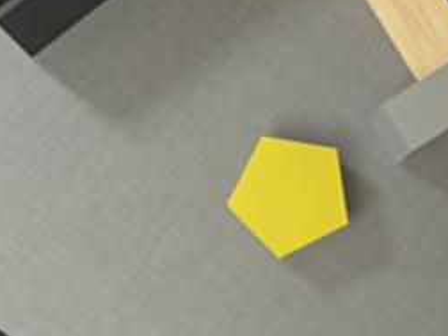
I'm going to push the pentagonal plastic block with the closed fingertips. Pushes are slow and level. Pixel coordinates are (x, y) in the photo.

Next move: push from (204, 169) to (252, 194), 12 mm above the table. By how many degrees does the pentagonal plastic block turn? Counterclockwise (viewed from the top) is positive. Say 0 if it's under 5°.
16
